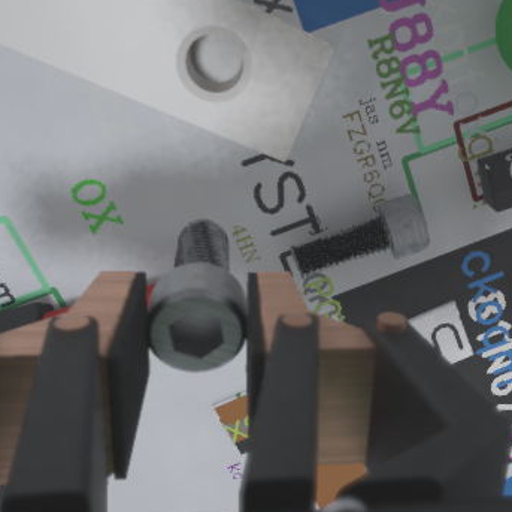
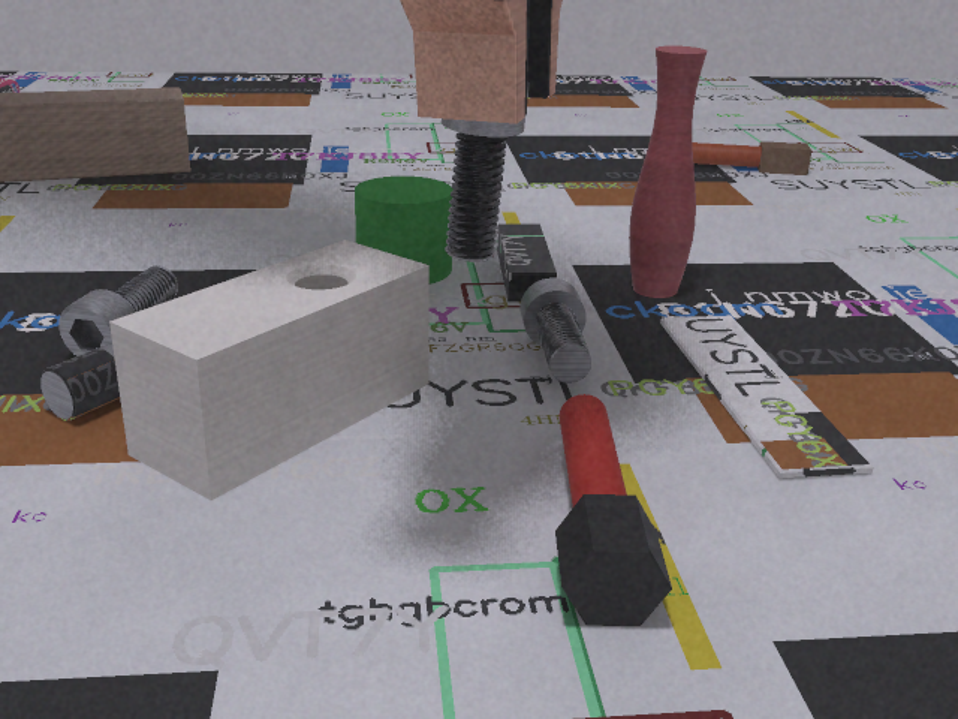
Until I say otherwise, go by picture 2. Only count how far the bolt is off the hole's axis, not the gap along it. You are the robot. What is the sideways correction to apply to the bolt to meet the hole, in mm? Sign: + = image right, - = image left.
-36.3 mm
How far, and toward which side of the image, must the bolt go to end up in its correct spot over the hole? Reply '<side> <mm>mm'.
left 36.3mm
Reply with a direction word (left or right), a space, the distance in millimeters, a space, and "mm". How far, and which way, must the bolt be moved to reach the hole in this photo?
left 36.3 mm
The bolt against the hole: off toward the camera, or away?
toward the camera
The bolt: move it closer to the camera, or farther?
Farther
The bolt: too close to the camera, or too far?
Too close
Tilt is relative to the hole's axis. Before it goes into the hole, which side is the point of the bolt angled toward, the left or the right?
It's angled toward the left.
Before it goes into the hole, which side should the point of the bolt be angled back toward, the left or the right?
It should be angled back toward the right.
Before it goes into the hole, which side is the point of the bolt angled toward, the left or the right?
It's angled toward the left.
